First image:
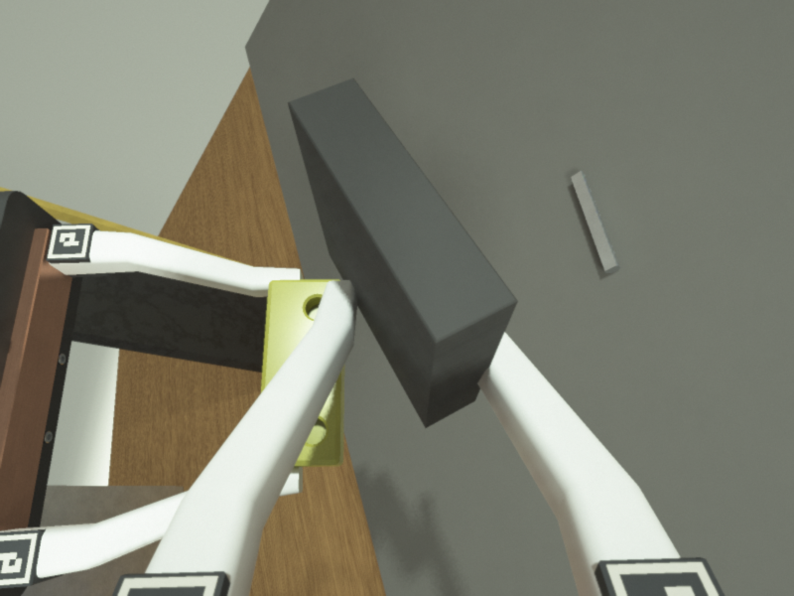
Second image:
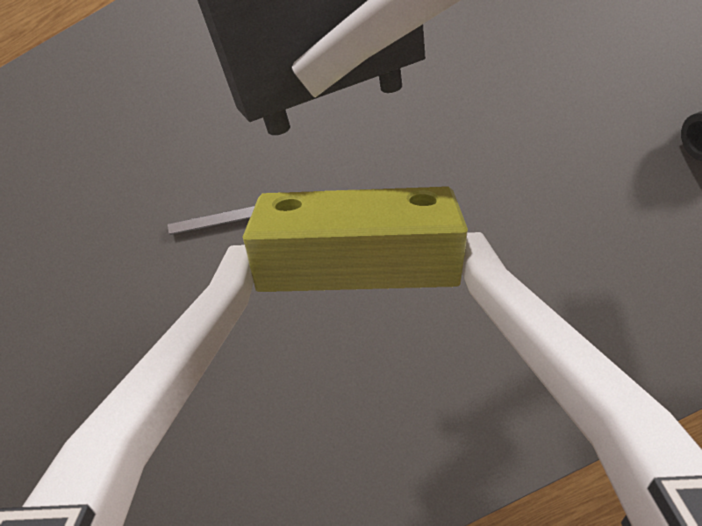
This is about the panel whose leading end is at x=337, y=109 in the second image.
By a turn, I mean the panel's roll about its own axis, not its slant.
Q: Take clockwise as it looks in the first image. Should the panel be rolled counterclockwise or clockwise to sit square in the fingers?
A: clockwise
